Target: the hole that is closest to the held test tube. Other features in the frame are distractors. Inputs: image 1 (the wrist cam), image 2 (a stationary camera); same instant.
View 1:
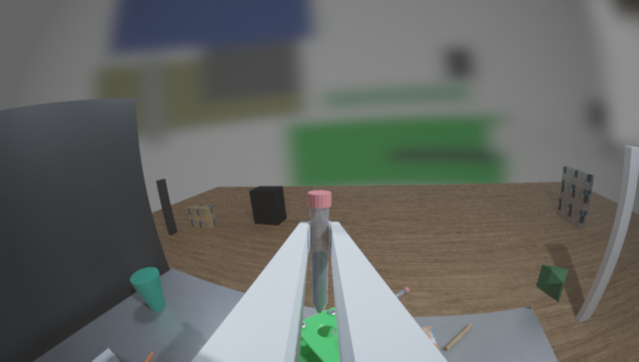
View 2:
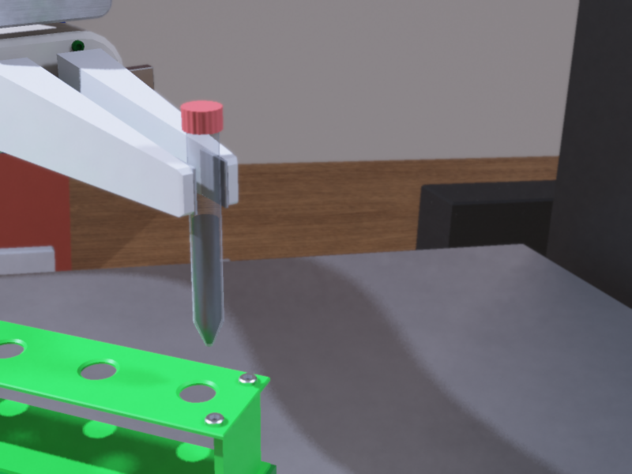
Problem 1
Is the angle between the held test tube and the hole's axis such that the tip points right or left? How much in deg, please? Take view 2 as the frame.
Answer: 0°
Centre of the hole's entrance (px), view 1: (326, 330)
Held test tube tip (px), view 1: (319, 312)
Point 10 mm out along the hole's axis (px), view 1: (326, 320)
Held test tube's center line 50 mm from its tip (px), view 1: (319, 242)
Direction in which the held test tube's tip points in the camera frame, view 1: [0.00, 0.99, 0.15]
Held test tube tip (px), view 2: (209, 344)
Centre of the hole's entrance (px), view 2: (197, 390)
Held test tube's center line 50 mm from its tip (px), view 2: (204, 196)
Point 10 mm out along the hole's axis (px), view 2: (196, 363)
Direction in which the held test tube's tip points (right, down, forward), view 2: [-0.02, 0.92, 0.39]
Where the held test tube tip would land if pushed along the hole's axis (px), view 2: (210, 387)
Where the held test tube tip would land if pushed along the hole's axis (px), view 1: (319, 329)
